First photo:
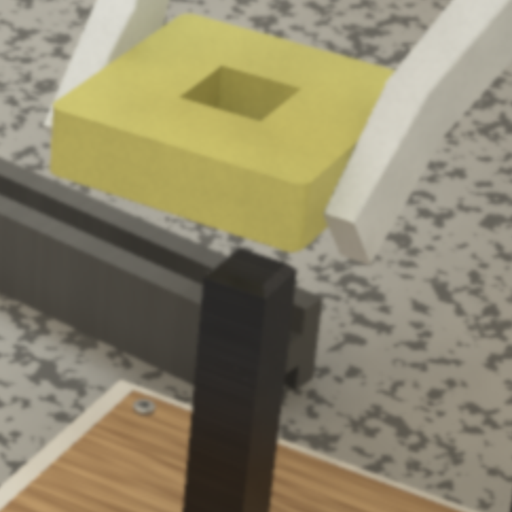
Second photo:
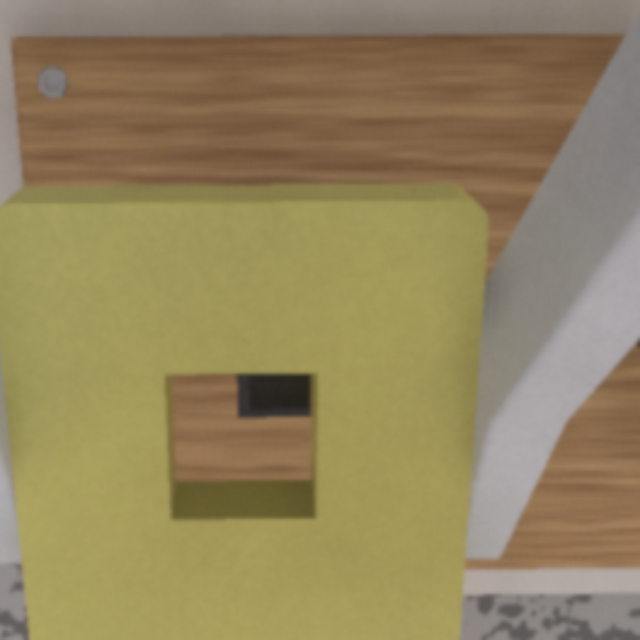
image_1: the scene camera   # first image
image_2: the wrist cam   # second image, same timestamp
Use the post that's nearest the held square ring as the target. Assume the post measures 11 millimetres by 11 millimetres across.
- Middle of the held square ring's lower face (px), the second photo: (242, 413)
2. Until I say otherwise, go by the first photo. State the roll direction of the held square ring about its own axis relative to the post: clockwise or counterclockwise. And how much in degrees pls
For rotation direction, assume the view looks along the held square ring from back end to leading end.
0.0°
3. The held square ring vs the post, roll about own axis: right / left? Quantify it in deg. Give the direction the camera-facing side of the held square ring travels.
0.0°
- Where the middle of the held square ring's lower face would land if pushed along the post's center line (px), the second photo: (242, 370)
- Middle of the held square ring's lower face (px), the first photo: (234, 159)
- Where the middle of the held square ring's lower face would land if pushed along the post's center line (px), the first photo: (225, 256)
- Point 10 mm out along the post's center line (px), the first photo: (257, 210)
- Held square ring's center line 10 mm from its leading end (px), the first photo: (239, 101)
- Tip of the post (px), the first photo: (251, 265)
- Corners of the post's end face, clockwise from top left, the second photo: (248, 335), (323, 334), (322, 408), (249, 409)
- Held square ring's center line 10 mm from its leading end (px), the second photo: (242, 443)
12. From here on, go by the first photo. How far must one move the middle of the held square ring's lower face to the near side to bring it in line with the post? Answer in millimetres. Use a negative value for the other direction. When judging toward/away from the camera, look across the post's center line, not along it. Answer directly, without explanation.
2.3
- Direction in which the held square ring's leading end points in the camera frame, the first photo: [-0.02, 0.86, 0.51]
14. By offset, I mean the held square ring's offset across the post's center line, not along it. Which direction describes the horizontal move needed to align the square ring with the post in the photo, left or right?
Right
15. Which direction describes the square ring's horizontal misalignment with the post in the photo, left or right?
Left
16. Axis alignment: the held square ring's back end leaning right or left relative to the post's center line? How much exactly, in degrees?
0.0°
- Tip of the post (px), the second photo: (285, 372)
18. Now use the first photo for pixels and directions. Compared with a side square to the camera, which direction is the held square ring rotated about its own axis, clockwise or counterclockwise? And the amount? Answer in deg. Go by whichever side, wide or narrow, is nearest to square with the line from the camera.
Clockwise, 25.2°
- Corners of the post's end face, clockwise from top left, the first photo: (215, 268), (240, 247), (286, 262), (262, 284)
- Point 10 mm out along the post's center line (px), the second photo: (288, 396)
